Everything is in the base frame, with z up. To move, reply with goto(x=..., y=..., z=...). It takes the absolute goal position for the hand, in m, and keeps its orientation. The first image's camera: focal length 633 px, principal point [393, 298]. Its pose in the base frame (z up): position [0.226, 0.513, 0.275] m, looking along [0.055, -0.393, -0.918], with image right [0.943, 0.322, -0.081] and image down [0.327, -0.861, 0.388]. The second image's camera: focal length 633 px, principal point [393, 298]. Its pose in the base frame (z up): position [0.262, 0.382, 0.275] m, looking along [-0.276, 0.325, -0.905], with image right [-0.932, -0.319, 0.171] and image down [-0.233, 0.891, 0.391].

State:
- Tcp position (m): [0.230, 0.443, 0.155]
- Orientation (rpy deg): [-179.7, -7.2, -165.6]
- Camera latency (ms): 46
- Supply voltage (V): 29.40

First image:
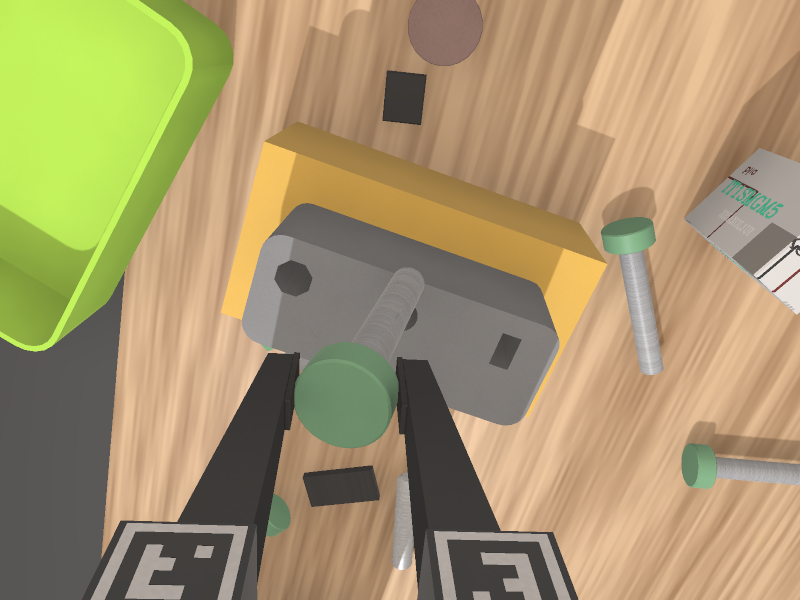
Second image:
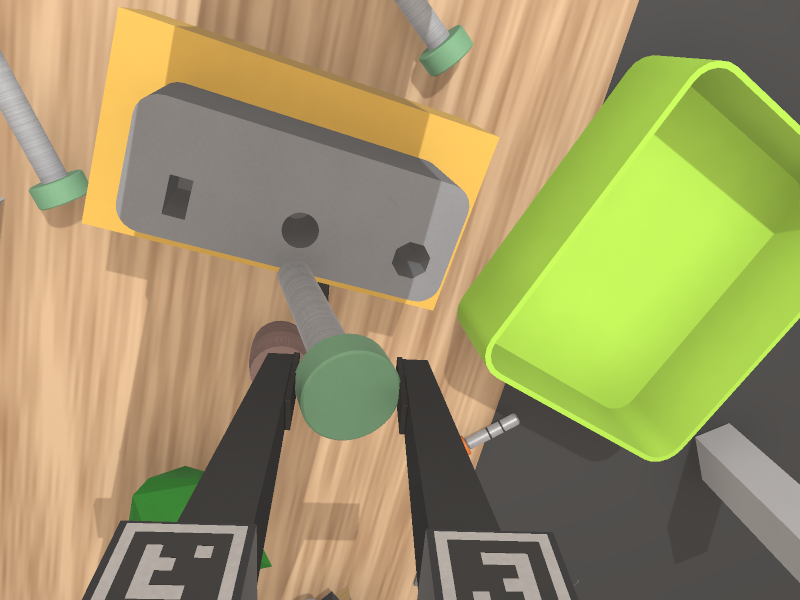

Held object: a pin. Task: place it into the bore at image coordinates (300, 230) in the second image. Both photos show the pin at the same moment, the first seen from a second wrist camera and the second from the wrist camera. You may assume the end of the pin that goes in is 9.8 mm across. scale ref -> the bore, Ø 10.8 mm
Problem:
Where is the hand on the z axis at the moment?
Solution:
0.155
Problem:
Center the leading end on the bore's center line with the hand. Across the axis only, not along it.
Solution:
goto(x=0.232, y=0.430, z=0.155)
